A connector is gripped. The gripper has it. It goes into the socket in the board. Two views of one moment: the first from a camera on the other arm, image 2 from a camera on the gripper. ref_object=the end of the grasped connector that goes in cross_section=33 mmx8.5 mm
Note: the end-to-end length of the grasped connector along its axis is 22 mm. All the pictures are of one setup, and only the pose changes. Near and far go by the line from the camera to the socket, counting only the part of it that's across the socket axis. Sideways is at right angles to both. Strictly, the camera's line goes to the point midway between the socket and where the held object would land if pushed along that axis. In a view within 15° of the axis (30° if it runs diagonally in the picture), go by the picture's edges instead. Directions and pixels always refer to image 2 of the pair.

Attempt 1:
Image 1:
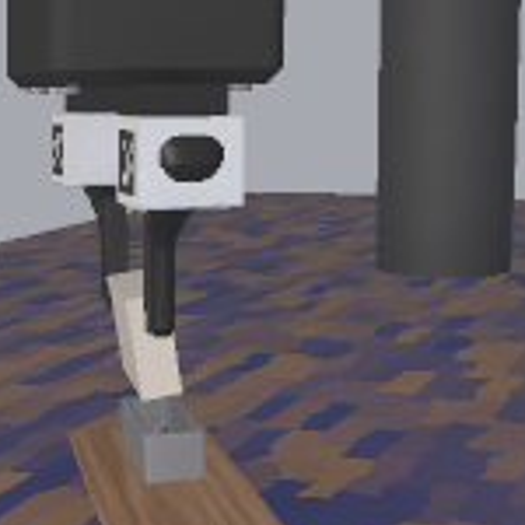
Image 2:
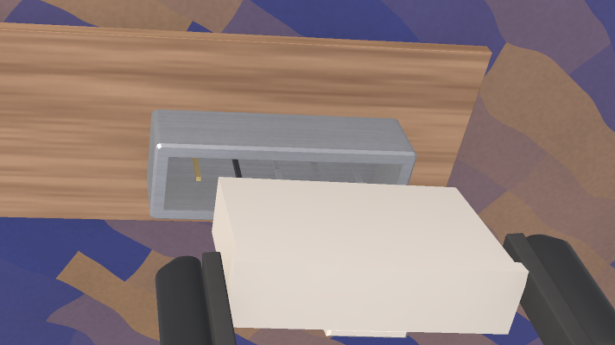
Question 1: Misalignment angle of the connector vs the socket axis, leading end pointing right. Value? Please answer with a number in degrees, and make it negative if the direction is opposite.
-3

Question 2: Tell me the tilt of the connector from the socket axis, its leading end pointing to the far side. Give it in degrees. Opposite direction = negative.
7
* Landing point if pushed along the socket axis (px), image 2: (323, 183)

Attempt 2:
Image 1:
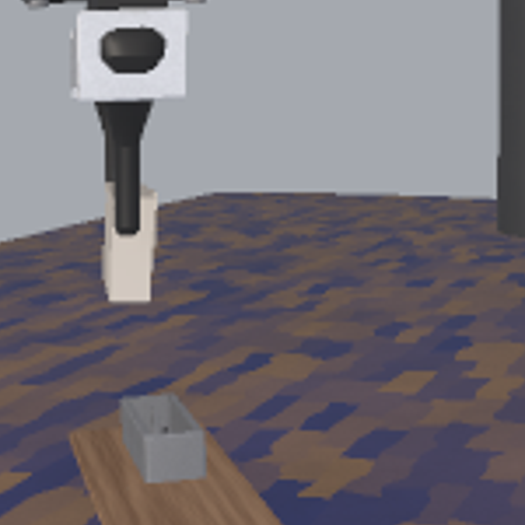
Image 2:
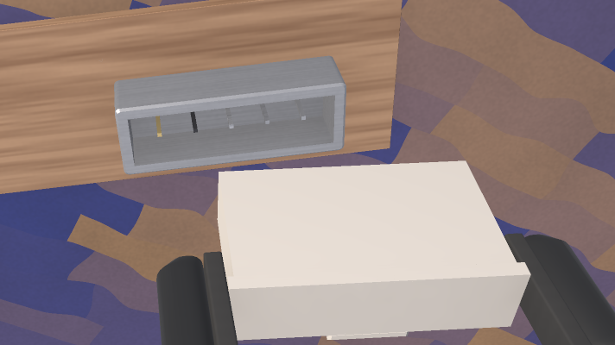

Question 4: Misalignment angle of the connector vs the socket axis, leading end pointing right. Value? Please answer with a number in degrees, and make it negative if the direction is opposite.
2

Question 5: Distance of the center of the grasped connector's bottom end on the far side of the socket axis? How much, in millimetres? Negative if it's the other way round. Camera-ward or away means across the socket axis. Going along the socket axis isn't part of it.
-2

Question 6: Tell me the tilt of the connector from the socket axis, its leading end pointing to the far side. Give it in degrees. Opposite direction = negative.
-3
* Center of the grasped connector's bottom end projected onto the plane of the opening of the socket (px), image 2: (302, 95)

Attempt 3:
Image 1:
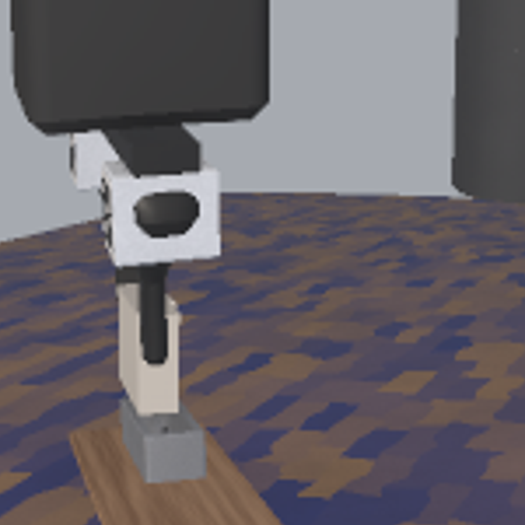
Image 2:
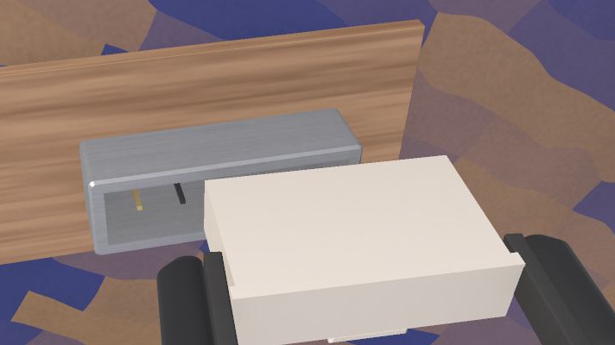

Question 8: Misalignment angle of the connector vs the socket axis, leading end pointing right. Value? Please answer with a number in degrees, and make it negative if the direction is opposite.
3

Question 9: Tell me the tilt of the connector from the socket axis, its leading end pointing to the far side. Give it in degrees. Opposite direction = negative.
0
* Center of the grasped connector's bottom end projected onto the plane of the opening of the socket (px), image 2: (319, 184)

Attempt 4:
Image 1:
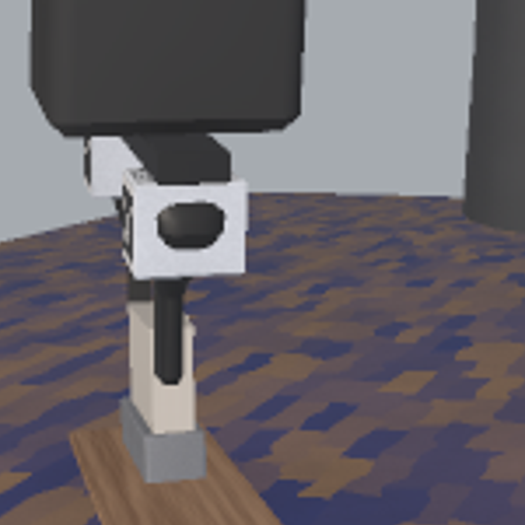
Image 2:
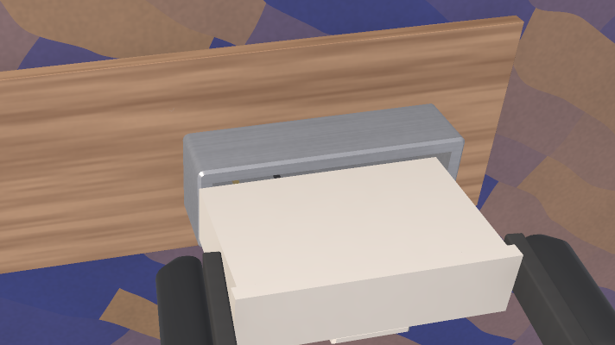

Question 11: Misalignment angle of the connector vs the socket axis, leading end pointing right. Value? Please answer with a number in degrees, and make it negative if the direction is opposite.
0

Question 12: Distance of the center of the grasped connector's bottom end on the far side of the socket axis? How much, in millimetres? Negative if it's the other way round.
-1

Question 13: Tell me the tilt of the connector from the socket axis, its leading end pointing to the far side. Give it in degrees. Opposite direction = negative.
0
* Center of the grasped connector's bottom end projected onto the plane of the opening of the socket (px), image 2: (316, 196)

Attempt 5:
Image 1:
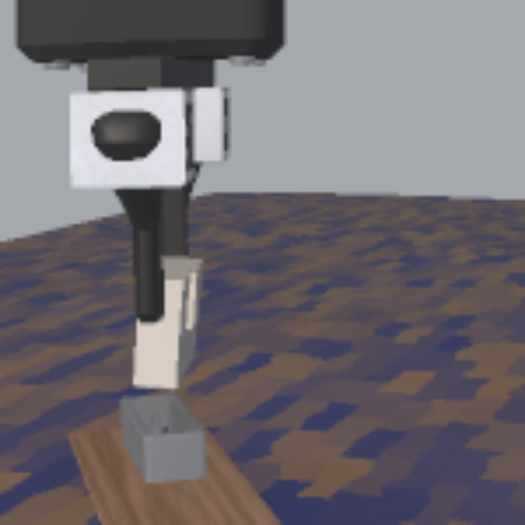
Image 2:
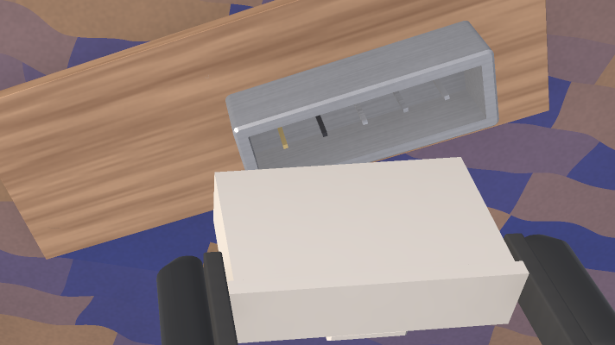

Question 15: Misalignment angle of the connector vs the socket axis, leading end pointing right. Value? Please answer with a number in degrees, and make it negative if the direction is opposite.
2

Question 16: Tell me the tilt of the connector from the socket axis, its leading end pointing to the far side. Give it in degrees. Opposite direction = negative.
-5
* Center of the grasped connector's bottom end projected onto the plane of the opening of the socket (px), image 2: (318, 144)

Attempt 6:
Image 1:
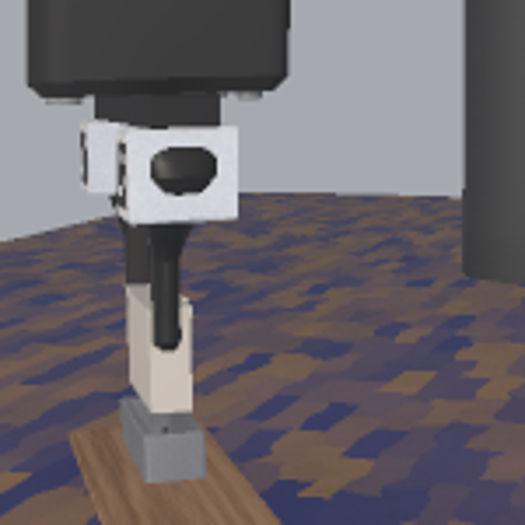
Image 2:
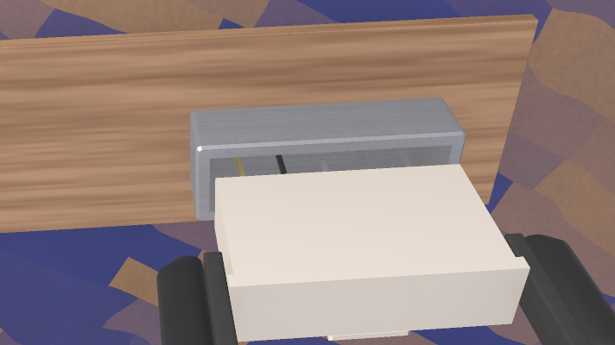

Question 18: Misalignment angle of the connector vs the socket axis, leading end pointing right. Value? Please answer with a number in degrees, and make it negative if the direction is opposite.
0

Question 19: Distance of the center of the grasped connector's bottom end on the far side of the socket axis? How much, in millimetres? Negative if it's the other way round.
0

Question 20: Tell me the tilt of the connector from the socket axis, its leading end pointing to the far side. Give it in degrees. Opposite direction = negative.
0
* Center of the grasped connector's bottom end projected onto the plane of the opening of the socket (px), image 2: (328, 179)
